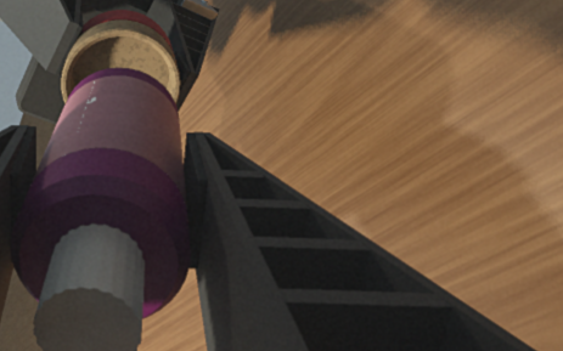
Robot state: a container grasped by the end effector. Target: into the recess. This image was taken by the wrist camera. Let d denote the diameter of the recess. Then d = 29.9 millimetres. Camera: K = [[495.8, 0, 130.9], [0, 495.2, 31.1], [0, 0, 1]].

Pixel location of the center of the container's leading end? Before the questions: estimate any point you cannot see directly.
[121, 118]
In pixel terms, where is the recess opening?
[120, 86]
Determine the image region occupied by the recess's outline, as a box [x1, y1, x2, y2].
[70, 37, 171, 131]
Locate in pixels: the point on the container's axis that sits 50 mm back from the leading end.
[97, 267]
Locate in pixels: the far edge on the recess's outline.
[120, 131]
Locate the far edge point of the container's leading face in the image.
[121, 161]
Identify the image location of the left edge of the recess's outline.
[70, 85]
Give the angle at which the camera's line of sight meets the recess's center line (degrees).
23°
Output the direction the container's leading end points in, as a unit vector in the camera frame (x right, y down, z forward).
[0.05, -0.28, 0.96]
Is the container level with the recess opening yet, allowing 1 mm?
No
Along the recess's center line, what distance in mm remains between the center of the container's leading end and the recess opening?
24.2 mm
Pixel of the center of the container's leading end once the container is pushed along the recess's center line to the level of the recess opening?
[122, 80]
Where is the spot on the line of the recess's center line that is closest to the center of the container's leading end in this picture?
[120, 124]
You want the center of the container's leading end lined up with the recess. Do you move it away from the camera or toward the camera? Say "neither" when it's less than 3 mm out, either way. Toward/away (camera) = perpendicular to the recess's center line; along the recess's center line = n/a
neither
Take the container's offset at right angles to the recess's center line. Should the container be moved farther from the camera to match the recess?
Yes
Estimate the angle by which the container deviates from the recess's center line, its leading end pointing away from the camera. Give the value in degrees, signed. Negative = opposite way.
0
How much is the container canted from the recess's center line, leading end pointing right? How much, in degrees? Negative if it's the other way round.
4
